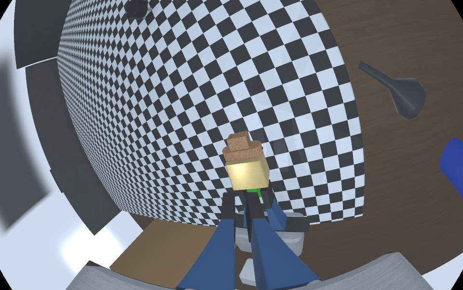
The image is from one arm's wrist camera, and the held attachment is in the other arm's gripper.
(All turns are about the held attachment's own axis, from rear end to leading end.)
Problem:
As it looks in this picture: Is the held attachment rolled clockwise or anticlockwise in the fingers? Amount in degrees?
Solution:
Anticlockwise, 8°
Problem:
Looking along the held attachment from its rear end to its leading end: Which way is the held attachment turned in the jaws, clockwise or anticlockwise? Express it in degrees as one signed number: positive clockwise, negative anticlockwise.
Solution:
+8
